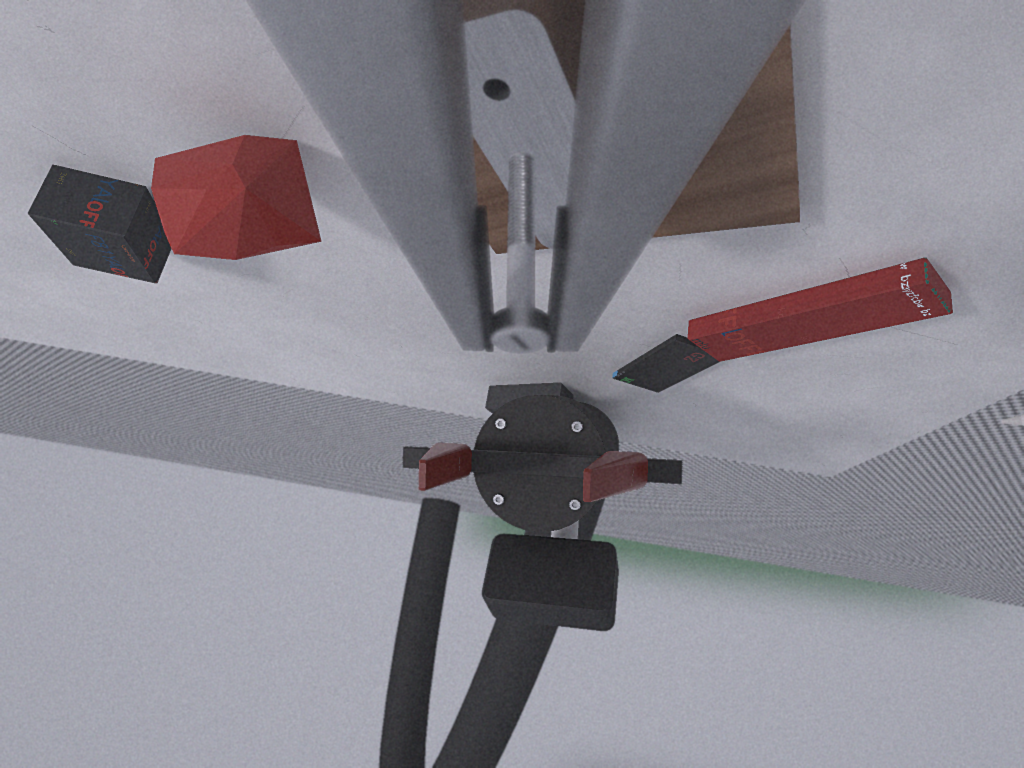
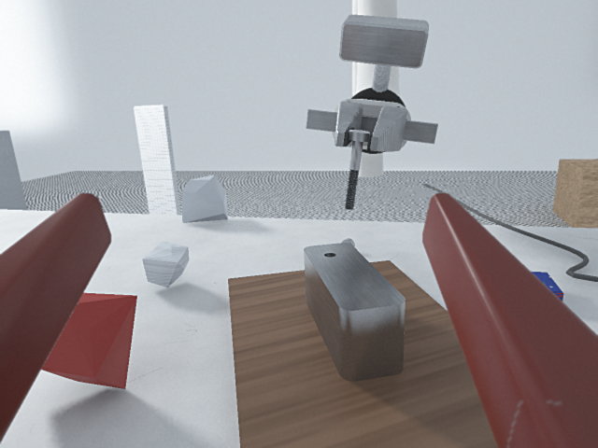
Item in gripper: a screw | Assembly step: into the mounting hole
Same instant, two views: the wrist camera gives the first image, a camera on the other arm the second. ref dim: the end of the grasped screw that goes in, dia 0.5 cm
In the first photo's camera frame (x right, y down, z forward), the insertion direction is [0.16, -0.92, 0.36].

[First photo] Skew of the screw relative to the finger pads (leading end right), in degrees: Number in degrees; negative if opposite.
0
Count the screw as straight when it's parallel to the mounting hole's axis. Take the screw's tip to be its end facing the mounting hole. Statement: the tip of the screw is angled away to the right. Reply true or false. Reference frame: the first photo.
false
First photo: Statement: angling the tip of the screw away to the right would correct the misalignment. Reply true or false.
true
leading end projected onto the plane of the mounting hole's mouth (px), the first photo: (539, 72)
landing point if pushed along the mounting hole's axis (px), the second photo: (349, 251)
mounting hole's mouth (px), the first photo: (496, 89)
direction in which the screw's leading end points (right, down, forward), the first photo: [0.01, -0.93, 0.37]
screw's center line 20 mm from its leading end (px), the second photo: (354, 167)
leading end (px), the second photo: (348, 208)
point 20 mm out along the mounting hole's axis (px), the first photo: (479, 167)
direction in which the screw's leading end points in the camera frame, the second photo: [-0.10, 0.95, 0.30]
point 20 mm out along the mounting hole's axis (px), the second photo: (329, 215)
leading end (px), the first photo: (522, 160)
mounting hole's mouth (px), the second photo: (330, 254)
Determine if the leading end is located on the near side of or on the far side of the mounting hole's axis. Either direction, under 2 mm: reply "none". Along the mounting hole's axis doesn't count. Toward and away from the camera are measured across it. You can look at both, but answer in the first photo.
near side
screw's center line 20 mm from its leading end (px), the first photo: (521, 253)
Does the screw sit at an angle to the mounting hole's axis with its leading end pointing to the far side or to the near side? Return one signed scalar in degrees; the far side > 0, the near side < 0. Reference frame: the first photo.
1
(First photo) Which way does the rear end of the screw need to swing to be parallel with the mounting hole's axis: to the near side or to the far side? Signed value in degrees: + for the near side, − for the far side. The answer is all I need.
-1
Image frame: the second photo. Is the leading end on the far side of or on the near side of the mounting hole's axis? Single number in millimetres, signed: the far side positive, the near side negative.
5
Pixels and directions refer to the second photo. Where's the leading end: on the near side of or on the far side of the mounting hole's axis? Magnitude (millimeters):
far side, 5 mm
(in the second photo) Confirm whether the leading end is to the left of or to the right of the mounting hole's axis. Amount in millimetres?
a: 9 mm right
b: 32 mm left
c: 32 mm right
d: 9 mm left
a
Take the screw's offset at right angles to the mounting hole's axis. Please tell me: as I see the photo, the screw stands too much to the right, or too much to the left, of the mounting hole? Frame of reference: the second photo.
Too much to the right
